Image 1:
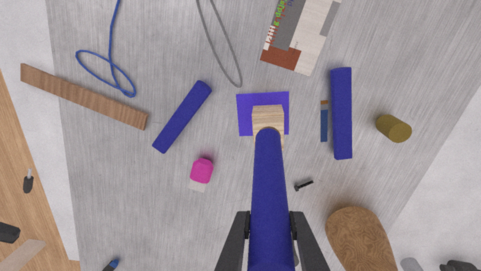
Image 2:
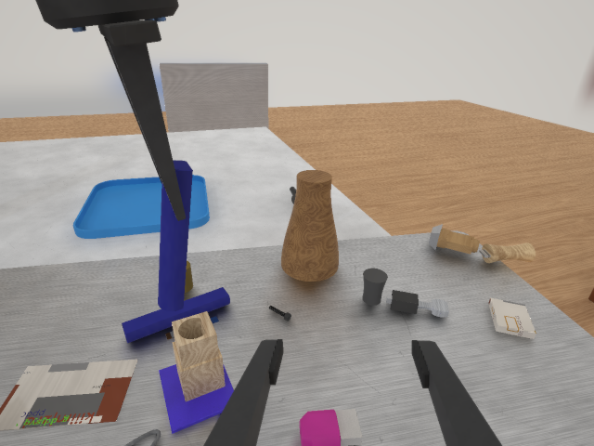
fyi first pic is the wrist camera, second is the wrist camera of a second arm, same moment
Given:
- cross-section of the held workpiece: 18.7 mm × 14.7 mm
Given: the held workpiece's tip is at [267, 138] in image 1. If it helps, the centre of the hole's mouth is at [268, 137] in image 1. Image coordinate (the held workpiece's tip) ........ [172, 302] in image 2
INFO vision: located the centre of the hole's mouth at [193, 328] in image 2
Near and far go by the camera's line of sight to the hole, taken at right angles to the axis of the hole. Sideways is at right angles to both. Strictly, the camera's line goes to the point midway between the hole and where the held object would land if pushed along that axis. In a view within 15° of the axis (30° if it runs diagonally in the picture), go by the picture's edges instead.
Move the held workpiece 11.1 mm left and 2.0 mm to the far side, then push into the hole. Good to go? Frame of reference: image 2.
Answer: Not yet. That move goes the wrong way. Swing the held workpiece's rear end 10° left, pivoting on its leading end. Shift the held workpiece 11.1 mm right and 2.0 mm to the far side. Then slide it straight in.
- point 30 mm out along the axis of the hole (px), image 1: [269, 153]
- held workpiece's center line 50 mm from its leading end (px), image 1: [269, 187]
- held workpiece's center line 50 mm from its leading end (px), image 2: [176, 237]
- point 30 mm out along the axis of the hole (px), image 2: [189, 295]
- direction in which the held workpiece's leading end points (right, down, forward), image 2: [-0.18, 0.90, 0.39]
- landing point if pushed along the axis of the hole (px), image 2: [177, 333]
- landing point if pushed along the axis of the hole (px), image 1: [267, 125]
